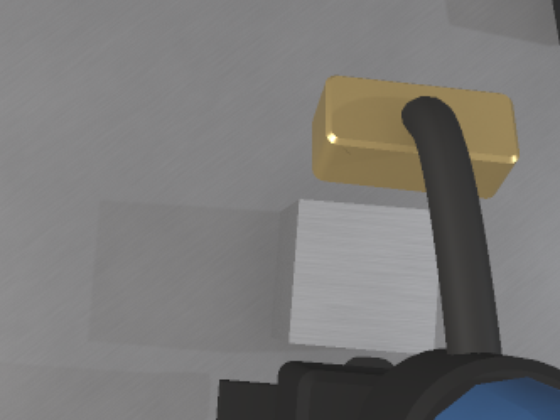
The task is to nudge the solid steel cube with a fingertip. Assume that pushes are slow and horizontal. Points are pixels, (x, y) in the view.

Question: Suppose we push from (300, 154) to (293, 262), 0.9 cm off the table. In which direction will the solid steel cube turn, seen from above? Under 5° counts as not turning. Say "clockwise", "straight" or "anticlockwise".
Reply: anticlockwise
